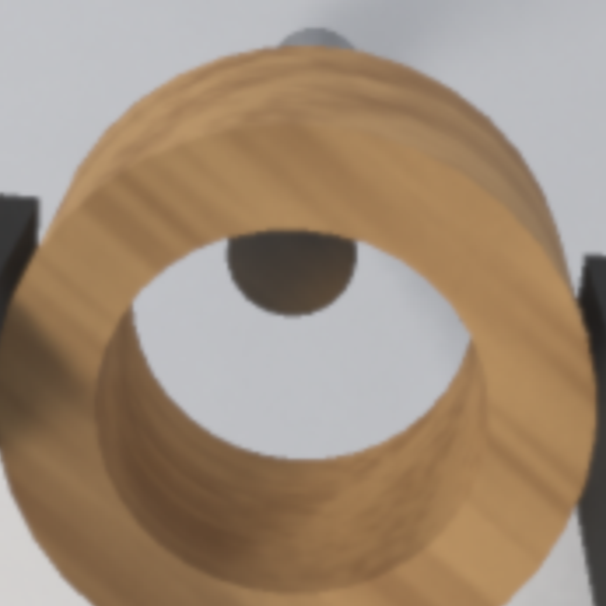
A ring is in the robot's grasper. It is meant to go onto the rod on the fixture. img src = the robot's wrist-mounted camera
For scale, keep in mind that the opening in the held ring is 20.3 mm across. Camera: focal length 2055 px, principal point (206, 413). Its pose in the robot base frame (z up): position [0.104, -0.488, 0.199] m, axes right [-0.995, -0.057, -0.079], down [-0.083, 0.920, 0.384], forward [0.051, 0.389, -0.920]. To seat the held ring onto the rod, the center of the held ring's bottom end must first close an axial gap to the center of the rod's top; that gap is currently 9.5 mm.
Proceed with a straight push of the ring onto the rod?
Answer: Yes. It's lined up and straight, so guide it straight on.
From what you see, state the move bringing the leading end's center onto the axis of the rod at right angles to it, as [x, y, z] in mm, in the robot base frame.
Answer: [1.0, 0.2, 0.0]
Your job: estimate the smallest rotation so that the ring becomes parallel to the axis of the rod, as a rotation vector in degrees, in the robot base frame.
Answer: [0, 0, 0]
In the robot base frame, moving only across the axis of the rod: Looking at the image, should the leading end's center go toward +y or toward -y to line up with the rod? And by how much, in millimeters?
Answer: +y, 0.2 mm
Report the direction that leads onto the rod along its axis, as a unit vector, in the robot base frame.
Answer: [0.00, 0.00, -1.00]
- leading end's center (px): (302, 302)
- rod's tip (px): (291, 255)
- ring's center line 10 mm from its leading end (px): (296, 363)
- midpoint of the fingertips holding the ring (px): (302, 306)
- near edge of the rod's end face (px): (298, 192)
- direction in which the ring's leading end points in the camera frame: [0.08, -0.38, 0.92]
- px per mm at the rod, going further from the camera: 15.0
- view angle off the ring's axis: 20°
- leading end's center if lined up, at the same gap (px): (285, 305)
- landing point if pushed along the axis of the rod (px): (308, 252)
